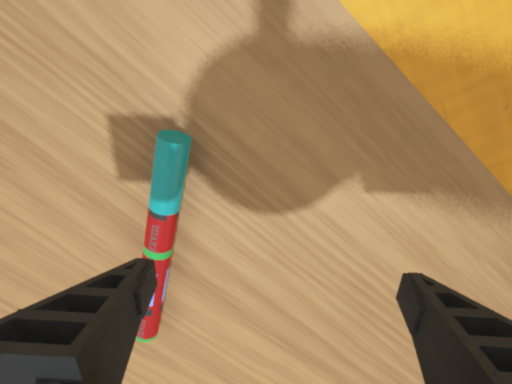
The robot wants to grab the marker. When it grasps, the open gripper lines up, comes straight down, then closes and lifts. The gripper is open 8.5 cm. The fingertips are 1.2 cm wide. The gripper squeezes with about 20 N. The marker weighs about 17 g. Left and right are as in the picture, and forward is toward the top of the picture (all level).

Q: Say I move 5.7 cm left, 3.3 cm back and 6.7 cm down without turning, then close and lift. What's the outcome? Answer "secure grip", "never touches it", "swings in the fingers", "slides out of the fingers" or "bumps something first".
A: secure grip
